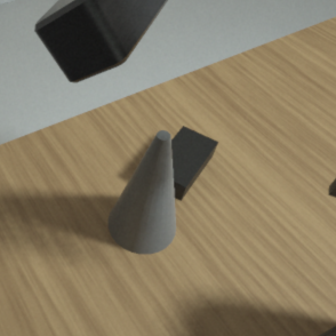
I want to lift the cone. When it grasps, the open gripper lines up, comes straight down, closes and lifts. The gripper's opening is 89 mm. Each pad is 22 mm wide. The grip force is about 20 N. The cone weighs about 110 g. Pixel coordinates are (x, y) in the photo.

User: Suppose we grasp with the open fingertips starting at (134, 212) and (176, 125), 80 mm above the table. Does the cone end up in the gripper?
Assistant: Yes.
